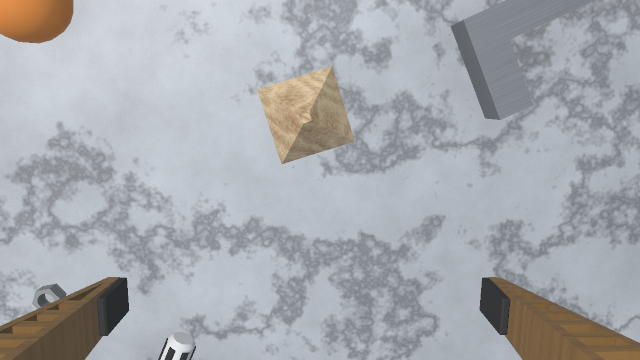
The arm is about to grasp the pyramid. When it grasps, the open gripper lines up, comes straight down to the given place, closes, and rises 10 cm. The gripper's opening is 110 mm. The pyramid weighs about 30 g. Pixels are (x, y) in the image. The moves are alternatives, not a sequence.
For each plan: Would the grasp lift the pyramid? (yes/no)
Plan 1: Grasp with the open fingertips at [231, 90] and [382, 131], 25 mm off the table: no
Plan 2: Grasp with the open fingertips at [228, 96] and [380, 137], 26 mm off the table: no
